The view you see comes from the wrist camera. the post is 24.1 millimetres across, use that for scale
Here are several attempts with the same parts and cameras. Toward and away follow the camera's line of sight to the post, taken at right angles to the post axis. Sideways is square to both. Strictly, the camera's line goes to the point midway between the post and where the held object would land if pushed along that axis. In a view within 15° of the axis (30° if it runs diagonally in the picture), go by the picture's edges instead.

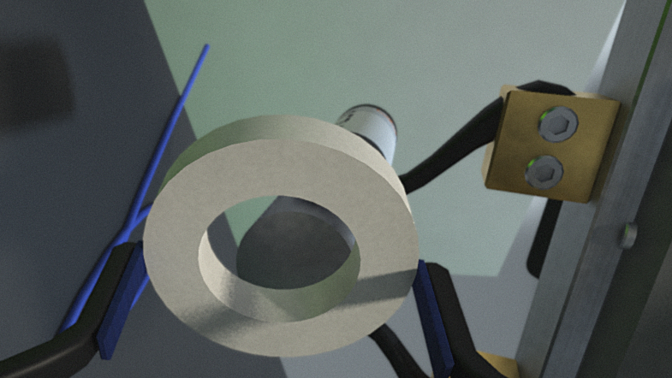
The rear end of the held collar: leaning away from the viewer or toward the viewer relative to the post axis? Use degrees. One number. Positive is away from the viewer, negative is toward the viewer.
9

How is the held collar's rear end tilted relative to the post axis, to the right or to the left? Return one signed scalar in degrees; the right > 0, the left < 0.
17
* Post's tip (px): [294, 269]

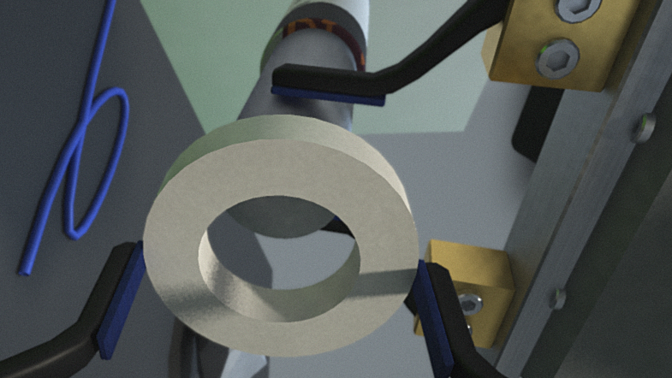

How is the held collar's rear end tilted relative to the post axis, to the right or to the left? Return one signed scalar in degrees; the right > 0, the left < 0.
6

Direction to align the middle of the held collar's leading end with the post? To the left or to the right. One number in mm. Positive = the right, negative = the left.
-2.7
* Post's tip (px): [278, 184]

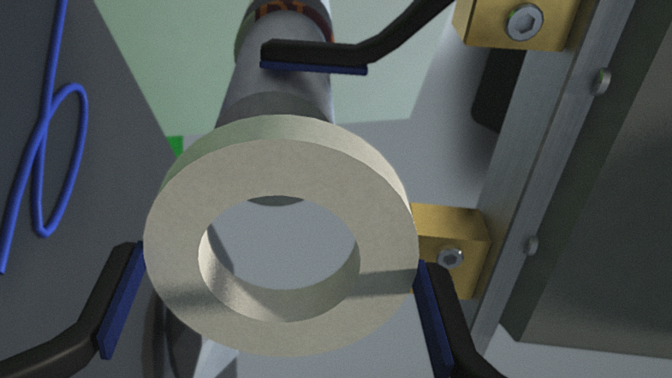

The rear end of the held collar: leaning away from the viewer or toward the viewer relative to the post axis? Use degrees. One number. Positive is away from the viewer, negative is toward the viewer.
0

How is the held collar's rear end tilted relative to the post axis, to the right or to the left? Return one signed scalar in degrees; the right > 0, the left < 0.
0

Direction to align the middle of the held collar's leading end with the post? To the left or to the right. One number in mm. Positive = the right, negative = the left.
-2.5
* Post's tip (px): [273, 153]

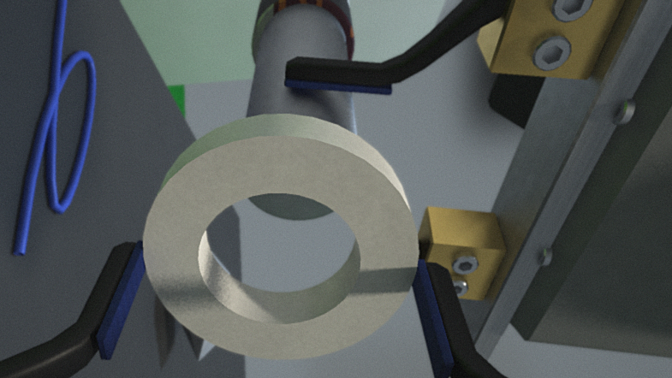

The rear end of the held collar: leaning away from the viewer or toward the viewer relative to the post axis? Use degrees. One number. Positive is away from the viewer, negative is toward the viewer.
-8

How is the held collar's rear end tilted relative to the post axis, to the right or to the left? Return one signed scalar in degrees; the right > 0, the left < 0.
1

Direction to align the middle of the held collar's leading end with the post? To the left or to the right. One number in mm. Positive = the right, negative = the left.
2.6
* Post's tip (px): [298, 173]

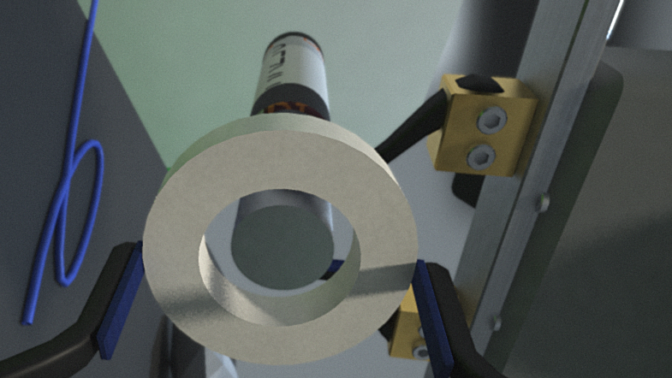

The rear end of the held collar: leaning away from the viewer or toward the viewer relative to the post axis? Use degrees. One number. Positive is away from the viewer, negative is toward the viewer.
-4

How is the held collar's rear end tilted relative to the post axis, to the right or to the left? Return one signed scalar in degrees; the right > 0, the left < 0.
3
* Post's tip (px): [282, 250]

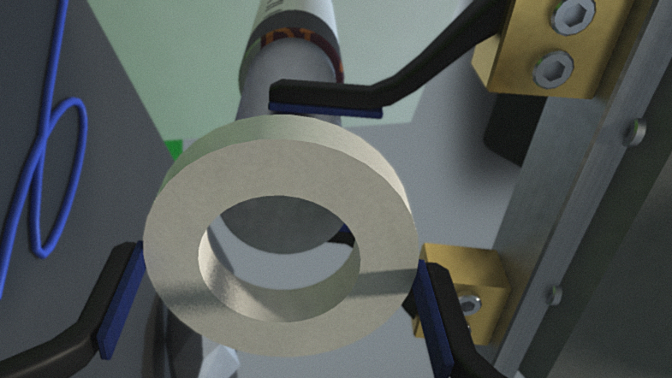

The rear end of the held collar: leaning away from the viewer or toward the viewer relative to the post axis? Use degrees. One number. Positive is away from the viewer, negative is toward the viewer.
0

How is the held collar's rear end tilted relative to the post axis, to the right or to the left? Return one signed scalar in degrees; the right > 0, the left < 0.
0

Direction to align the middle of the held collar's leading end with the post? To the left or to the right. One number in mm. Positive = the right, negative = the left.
0.0
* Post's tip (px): [282, 201]

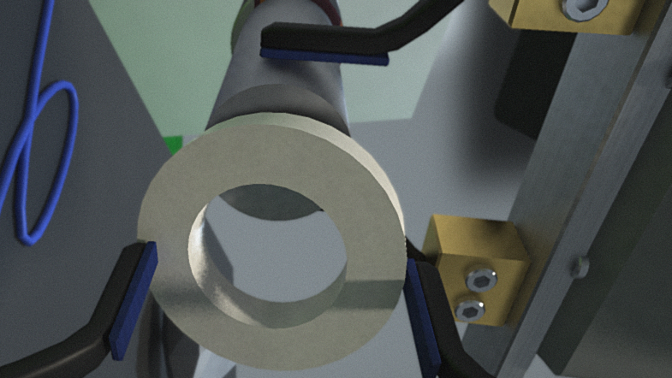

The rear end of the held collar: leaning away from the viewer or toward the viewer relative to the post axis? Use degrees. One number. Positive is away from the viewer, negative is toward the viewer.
-10

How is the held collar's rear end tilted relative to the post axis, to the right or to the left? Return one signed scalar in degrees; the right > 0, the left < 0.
-9

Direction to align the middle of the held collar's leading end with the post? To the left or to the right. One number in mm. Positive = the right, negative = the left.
-1.0
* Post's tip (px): [276, 158]
